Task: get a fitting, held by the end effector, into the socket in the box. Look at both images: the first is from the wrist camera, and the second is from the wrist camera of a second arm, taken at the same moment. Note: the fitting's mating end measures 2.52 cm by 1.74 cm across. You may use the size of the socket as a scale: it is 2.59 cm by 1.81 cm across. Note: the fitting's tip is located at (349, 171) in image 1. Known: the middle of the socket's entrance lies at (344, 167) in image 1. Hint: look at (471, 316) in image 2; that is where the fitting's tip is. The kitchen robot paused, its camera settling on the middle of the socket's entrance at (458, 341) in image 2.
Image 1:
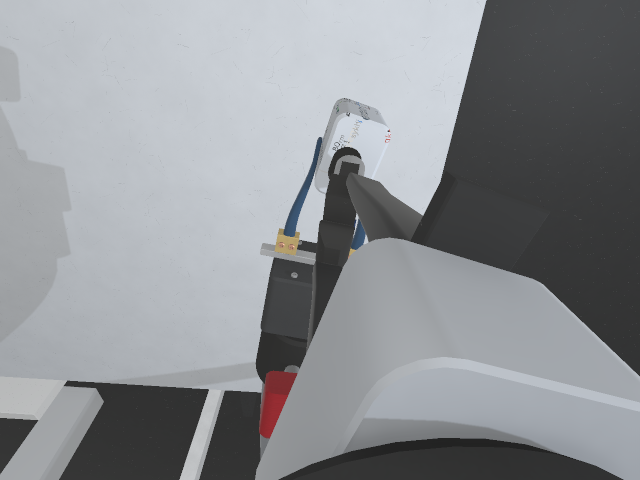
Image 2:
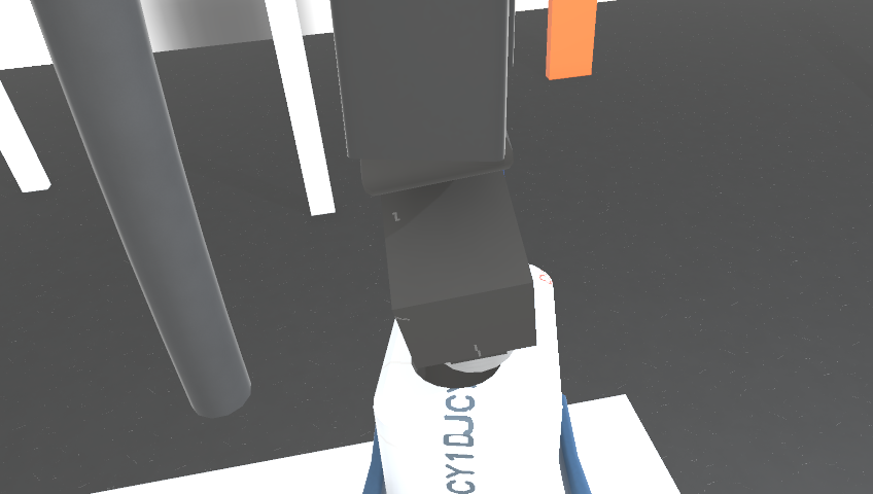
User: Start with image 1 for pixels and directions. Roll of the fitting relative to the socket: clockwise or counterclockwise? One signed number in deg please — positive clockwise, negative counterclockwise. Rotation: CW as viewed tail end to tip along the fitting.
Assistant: -11.8
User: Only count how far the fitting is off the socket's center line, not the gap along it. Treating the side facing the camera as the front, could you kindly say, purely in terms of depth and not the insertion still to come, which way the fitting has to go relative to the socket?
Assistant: Toward the front
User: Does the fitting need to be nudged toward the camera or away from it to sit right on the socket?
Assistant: Toward it
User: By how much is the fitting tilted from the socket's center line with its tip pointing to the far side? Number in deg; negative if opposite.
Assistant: -17.7
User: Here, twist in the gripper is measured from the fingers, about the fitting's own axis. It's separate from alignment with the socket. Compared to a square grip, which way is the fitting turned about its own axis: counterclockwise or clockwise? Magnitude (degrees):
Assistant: 11.3° counterclockwise
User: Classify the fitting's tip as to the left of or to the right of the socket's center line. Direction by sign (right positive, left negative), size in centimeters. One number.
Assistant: 0.28
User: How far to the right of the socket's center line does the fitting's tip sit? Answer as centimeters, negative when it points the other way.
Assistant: 0.28
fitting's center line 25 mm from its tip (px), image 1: (343, 200)
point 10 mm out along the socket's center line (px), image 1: (345, 173)
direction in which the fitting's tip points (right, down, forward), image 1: [0.19, -0.77, 0.61]
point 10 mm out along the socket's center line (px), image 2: (456, 302)
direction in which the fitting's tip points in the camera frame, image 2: [0.15, 0.59, 0.79]
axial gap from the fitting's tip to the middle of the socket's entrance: 0.61 cm
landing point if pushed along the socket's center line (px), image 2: (472, 340)
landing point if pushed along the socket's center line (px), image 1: (349, 167)
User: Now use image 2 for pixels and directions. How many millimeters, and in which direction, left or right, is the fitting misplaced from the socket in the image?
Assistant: 2.9 mm, right
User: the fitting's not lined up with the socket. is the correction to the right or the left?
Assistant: to the left
